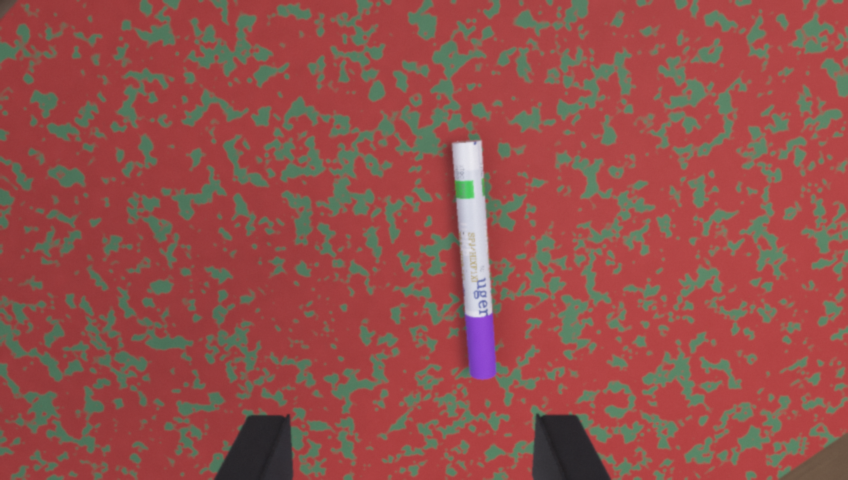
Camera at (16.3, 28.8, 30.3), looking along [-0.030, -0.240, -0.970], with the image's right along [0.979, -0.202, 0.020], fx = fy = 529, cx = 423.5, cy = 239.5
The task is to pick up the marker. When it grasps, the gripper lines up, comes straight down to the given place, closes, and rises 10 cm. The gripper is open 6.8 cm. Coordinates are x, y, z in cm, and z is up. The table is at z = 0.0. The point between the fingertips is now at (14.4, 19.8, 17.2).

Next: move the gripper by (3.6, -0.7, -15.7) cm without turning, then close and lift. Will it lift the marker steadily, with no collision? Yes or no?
No
